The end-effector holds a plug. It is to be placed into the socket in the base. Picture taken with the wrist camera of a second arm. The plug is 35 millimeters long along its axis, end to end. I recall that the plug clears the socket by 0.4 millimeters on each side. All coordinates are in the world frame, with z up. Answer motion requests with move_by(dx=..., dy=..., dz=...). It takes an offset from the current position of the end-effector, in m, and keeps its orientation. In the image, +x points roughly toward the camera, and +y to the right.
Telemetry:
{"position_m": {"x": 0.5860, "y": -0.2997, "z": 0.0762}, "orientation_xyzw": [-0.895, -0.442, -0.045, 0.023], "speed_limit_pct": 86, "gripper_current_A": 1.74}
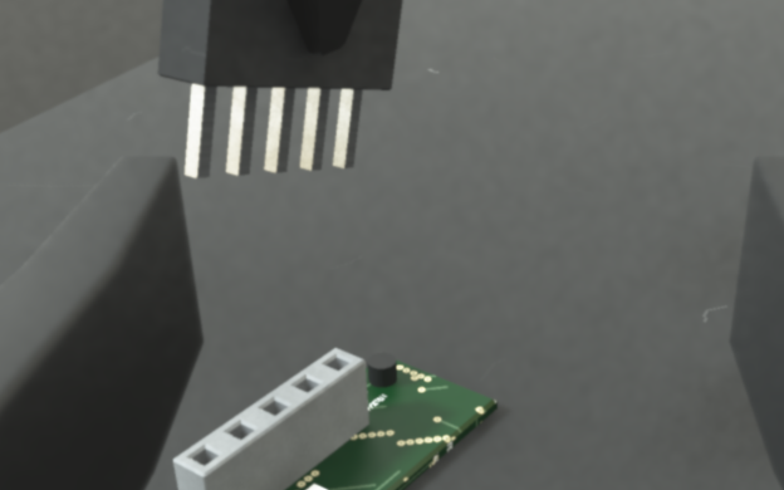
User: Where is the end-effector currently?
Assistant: {"x": 0.5860, "y": -0.2997, "z": 0.0762}

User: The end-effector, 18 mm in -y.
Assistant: move_by(dx=0.0000, dy=-0.0180, dz=0.0000)
